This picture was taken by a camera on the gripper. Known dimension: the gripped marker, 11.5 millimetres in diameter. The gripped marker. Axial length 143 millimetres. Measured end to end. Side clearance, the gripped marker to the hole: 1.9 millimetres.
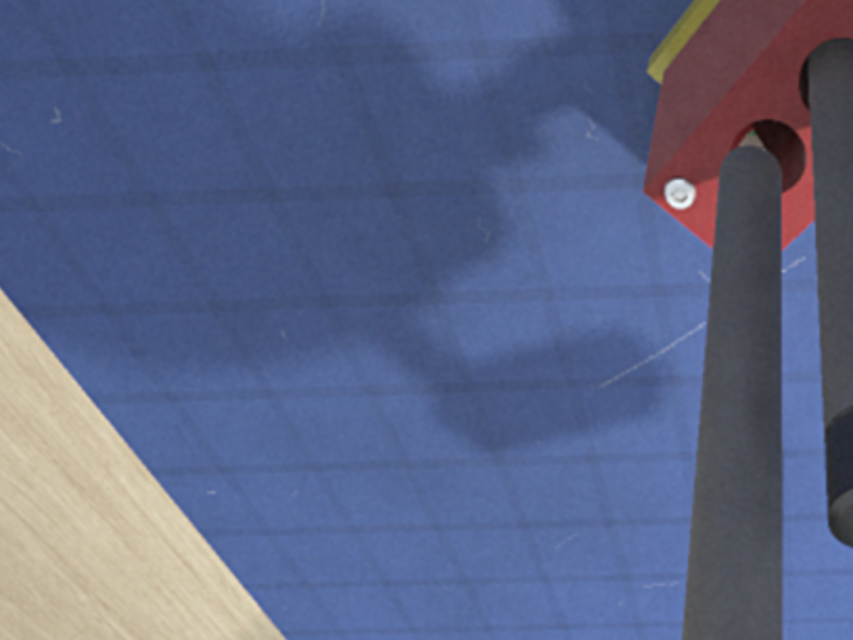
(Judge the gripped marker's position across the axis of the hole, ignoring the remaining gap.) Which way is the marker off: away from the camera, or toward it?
toward
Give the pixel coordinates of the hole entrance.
[768, 158]
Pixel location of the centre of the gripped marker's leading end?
[752, 133]
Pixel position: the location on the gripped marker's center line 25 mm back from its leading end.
[749, 202]
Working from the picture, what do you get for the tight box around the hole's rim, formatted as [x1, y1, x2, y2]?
[729, 119, 806, 195]
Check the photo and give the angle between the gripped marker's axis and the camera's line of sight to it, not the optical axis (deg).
26
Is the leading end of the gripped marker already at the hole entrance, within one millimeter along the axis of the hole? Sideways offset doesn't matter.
yes
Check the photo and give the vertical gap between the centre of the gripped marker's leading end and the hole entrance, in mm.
0.1
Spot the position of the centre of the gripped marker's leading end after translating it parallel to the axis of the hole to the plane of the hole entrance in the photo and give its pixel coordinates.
[752, 133]
